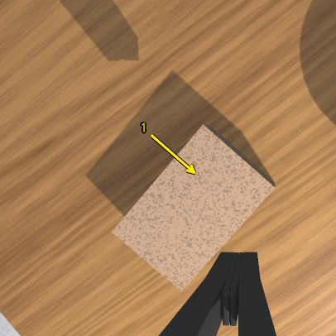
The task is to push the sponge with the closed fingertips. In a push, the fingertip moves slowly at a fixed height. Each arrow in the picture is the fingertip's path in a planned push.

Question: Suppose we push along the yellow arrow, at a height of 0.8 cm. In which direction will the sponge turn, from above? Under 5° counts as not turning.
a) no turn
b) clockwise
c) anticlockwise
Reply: b
